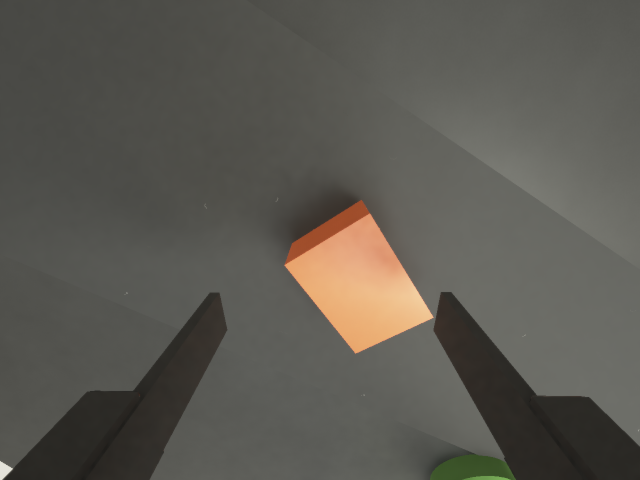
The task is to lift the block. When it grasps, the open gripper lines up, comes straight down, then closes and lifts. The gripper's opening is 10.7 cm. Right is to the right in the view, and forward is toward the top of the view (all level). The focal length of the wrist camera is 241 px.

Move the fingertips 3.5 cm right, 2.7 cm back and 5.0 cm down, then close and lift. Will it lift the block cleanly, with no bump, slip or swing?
Yes.

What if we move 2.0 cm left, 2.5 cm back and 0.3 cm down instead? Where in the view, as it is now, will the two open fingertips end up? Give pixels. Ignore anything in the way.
(197, 342) and (387, 343)

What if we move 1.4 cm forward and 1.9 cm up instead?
(202, 310) and (461, 310)

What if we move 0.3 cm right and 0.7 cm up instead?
(224, 319) and (447, 319)
